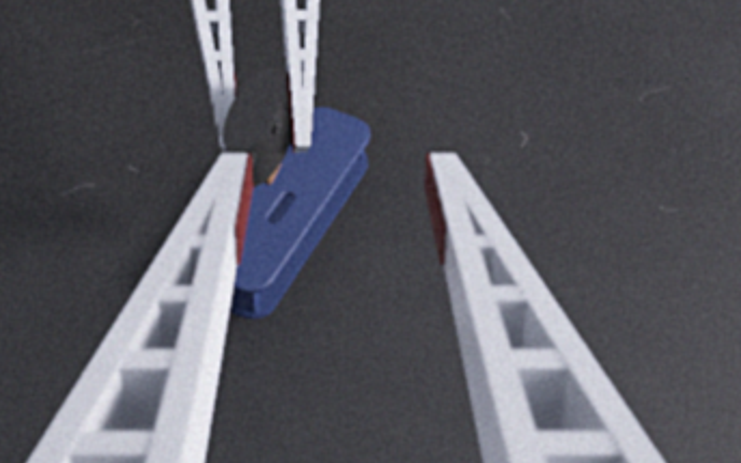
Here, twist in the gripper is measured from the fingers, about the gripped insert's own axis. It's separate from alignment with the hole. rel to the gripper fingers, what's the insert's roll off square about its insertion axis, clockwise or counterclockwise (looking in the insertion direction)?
clockwise
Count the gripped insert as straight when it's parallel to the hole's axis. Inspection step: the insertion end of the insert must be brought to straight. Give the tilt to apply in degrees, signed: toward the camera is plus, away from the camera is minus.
15°
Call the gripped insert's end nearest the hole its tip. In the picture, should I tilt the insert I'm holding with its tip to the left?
Yes
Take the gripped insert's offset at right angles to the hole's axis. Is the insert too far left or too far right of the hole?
left
